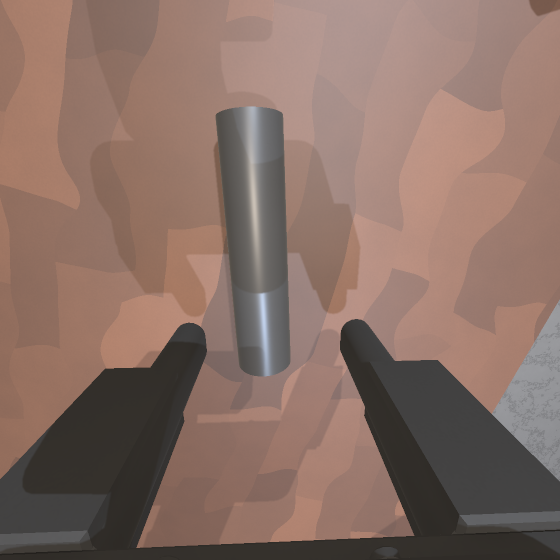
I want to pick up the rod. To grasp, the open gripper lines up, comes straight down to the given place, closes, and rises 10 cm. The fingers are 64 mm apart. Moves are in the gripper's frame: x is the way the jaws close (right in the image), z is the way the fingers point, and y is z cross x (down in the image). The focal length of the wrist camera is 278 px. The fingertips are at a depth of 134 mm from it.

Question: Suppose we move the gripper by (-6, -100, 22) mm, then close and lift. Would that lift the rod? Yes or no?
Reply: Yes

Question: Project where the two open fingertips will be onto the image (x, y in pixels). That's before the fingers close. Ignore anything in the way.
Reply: (185, 118) and (327, 118)

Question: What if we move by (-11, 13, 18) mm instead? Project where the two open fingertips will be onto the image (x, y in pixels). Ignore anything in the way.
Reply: (195, 346) and (311, 343)

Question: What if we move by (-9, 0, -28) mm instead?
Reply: (166, 380) and (334, 375)

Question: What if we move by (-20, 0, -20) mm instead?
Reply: (146, 368) and (303, 363)

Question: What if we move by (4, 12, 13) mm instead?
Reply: (222, 349) and (340, 346)

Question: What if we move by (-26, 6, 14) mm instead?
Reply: (164, 339) and (285, 337)

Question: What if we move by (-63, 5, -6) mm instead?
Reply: (65, 361) and (206, 357)
